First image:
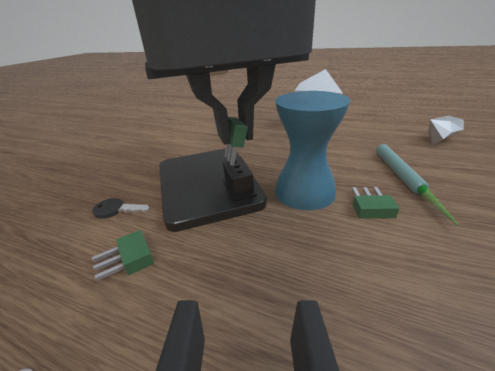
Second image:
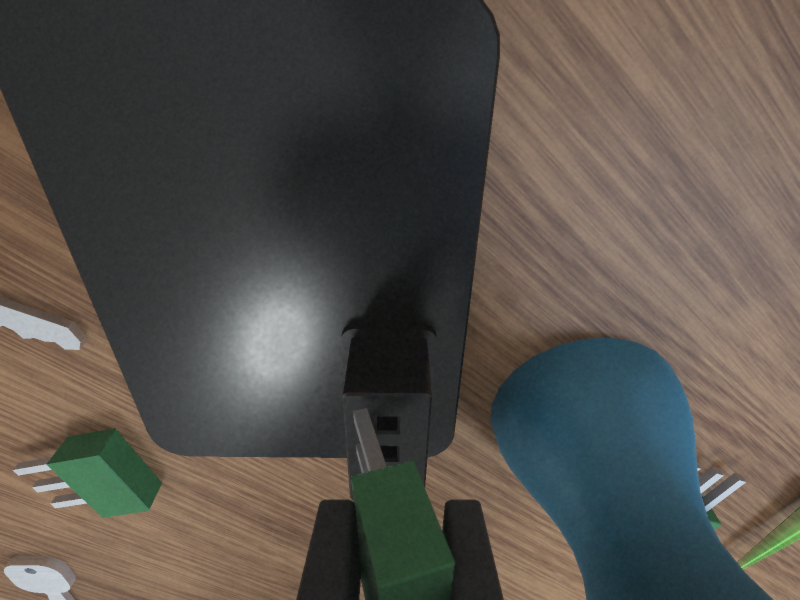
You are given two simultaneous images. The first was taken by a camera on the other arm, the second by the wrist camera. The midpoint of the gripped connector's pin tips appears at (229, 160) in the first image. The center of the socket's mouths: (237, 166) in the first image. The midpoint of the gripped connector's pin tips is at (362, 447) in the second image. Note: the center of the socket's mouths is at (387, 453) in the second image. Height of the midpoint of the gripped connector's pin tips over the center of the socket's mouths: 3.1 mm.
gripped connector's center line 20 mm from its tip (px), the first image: (233, 135)
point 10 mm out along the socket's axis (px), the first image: (235, 154)
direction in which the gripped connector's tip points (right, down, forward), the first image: [-0.20, 0.89, 0.41]
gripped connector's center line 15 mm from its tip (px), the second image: (384, 520)
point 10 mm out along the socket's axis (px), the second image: (385, 501)
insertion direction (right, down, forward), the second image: [0.00, -0.55, 0.84]
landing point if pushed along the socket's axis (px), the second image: (363, 433)
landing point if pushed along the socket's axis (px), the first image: (229, 164)
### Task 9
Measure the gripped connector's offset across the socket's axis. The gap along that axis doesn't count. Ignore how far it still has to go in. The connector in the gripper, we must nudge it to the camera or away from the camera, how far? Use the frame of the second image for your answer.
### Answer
Away from the camera, 5.5 mm.
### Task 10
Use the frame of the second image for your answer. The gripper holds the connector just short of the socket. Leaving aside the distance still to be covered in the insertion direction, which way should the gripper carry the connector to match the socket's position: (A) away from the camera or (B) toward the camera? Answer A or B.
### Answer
A
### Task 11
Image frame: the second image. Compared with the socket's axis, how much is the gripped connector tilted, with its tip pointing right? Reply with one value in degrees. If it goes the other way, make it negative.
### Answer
-16
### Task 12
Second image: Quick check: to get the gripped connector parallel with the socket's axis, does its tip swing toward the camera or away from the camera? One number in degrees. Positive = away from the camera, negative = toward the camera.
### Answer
-4
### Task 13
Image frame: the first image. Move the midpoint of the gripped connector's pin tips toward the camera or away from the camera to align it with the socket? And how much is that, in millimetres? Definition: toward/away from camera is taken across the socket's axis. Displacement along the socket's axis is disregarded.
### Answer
4.7 mm toward
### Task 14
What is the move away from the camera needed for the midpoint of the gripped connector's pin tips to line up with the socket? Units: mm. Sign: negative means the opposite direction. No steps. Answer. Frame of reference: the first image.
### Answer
-4.7
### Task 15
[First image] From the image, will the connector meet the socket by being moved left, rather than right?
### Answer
No
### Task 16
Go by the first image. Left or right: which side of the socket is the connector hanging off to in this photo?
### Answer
left
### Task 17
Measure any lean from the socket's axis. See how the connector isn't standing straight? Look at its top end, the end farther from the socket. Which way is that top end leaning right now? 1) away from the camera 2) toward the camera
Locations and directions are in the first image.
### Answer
1
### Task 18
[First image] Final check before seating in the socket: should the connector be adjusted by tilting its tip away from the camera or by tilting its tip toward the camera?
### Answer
It should be adjusted by tilting its tip 7° away from the camera.
